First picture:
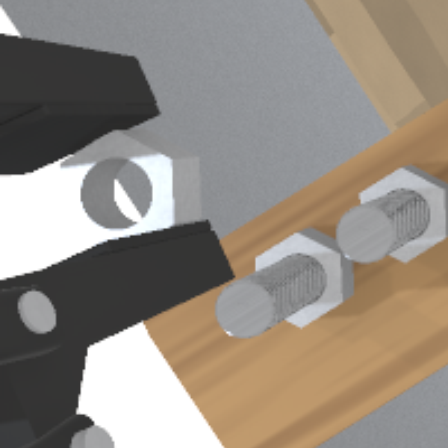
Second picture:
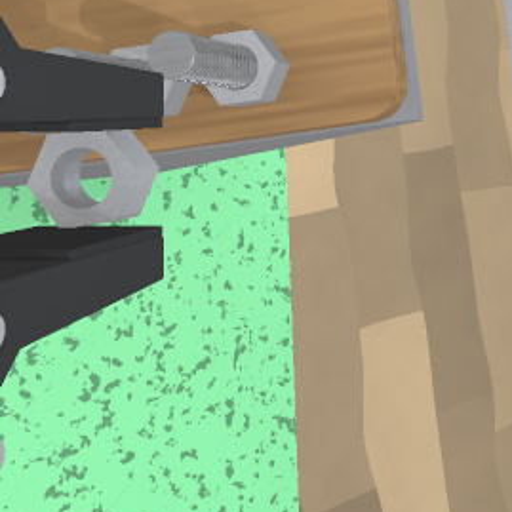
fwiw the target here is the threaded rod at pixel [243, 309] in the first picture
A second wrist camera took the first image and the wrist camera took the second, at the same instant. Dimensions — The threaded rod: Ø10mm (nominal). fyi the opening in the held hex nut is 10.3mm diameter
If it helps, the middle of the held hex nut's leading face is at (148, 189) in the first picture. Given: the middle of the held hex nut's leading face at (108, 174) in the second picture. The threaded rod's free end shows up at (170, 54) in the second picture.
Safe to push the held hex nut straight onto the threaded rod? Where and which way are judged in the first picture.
Not yet. Swing the held hex nut's tail end 2° toward the bottom of the picture and 3° nearer to the camera, pivoting on its leading end. Move the held hex nut 23 mm toward the bottom of the picture. Then guide it straight on.
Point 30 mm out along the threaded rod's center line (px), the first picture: (162, 353)
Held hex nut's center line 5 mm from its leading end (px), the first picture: (129, 192)
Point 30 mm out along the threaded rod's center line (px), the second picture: (73, 36)
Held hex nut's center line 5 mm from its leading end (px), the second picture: (92, 176)
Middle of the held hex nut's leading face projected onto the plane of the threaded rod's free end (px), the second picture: (158, 172)
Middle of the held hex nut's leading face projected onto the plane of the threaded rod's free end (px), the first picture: (194, 180)
